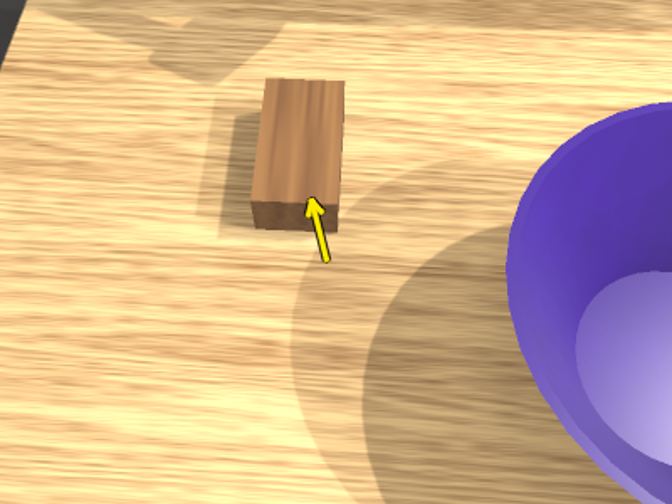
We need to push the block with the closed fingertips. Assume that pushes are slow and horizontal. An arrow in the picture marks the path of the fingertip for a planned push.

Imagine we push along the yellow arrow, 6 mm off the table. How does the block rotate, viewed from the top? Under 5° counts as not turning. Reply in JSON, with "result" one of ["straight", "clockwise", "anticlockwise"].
{"result": "straight"}
